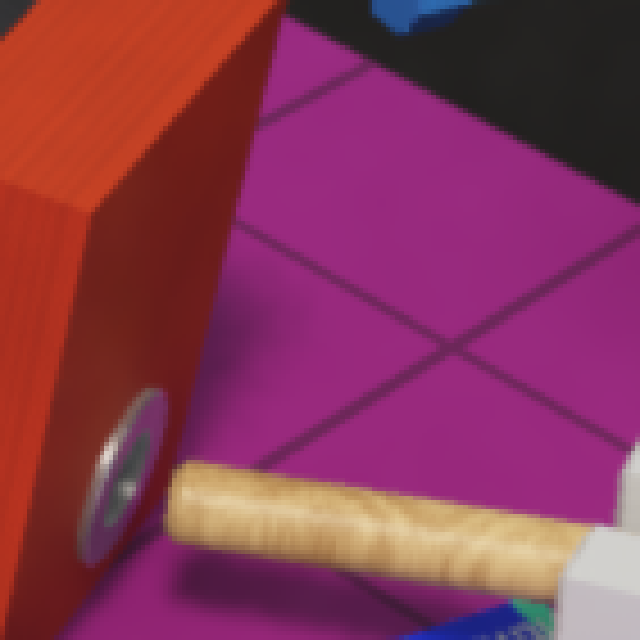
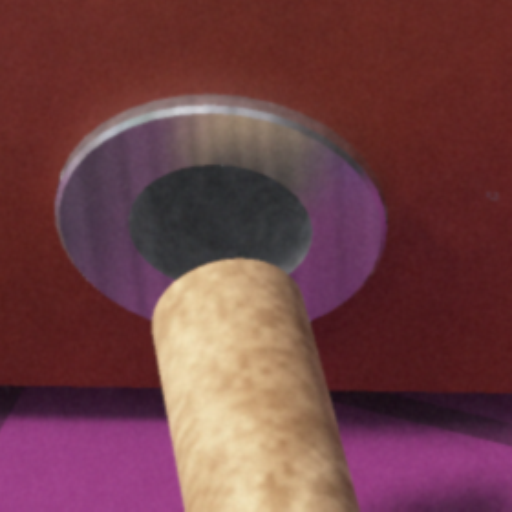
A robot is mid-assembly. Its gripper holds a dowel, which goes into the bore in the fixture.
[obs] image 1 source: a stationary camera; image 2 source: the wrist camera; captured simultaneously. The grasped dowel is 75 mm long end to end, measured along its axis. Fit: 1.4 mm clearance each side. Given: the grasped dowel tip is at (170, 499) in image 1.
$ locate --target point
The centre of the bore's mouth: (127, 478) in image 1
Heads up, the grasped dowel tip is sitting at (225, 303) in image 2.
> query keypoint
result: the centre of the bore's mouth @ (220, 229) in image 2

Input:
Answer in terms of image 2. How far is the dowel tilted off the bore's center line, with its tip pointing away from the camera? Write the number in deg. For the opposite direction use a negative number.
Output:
7
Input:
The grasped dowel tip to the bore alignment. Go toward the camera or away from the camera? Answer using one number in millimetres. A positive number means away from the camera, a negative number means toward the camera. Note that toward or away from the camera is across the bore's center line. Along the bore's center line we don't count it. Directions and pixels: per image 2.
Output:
-1.2
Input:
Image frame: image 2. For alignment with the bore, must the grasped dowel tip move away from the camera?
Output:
no
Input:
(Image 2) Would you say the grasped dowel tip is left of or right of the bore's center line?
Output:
right
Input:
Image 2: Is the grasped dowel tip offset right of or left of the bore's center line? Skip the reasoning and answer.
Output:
right
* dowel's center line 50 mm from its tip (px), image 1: (540, 560)
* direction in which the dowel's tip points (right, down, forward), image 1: [-0.96, -0.18, 0.22]
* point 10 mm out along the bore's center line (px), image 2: (208, 327)
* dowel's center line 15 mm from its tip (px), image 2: (258, 448)
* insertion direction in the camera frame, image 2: [0.02, -0.65, 0.76]
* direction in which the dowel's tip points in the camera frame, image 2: [-0.23, -0.57, 0.79]
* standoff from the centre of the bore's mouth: 6.4 mm
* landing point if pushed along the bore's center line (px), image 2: (232, 241)
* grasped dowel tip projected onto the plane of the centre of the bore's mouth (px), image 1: (128, 483)
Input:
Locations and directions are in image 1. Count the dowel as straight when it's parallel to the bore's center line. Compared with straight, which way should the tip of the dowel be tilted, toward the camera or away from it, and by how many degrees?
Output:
Away from the camera, 8°
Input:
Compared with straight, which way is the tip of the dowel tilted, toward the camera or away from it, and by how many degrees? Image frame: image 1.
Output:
Toward the camera, 8°
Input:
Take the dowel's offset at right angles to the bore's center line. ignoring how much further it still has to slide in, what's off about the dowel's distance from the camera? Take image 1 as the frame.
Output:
it's too far
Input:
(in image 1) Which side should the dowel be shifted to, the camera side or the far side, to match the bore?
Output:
The camera side, 1.5 mm.
